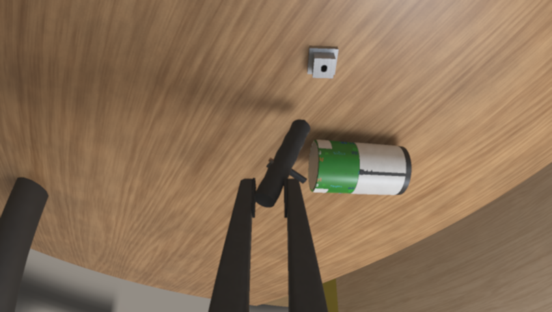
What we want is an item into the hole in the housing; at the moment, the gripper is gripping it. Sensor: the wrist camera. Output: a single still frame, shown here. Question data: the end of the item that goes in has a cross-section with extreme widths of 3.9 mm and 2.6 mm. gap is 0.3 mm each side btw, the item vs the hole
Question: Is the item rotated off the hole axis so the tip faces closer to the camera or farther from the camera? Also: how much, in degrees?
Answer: 7° farther
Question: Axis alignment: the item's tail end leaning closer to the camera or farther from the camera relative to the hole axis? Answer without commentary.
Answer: Closer
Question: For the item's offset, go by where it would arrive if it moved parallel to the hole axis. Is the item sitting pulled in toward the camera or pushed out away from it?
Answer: Pushed out away from the camera, 33.0 mm.
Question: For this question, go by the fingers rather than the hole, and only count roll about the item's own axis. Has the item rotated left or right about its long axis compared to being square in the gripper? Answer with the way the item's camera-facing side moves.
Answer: Right
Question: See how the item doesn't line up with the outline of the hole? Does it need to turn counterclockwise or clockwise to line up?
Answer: counterclockwise
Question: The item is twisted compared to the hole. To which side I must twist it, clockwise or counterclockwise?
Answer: Counterclockwise
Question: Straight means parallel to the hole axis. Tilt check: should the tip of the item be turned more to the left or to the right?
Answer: left
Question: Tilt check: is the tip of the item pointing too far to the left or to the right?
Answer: right
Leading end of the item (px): (303, 121)
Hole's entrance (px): (324, 68)
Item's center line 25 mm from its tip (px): (288, 152)
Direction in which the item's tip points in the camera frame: [0.37, -0.70, 0.62]
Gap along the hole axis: 1.7 mm
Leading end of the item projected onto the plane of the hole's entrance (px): (303, 119)
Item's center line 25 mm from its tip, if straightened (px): (306, 156)
